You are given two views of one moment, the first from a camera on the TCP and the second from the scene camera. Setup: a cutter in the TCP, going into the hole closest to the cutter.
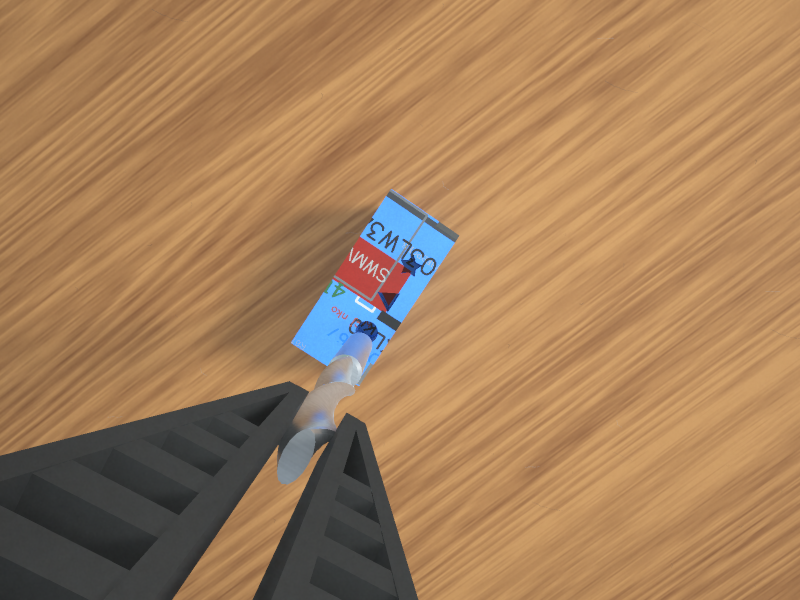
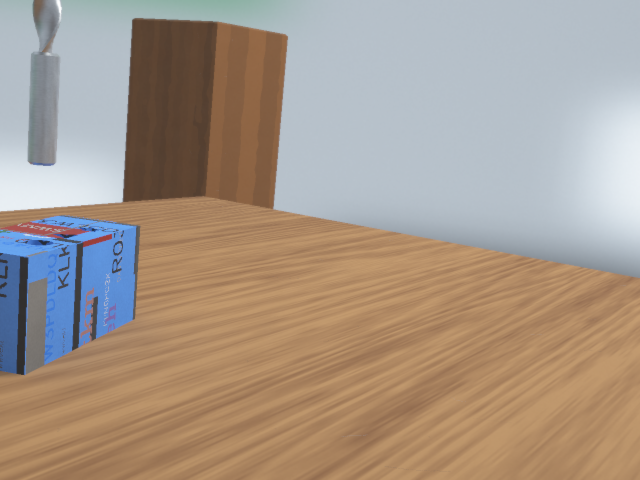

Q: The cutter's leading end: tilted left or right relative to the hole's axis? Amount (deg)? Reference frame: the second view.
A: 0°

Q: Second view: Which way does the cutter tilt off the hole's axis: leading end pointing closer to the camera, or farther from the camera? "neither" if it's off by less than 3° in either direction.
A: neither
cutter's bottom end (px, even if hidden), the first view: (359, 344)
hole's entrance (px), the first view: (366, 332)
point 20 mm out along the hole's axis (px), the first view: (362, 340)
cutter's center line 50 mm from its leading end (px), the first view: (337, 384)
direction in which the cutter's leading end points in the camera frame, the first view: [-0.02, -0.09, 1.00]
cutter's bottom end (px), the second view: (41, 164)
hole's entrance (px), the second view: (38, 242)
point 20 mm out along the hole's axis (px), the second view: (40, 187)
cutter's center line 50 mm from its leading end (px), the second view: (47, 20)
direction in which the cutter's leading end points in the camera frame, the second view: [-0.09, 0.98, 0.17]
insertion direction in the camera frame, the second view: [-0.09, 0.98, 0.17]
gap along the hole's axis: 28 mm
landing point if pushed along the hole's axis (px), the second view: (38, 242)
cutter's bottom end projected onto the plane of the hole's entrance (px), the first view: (366, 332)
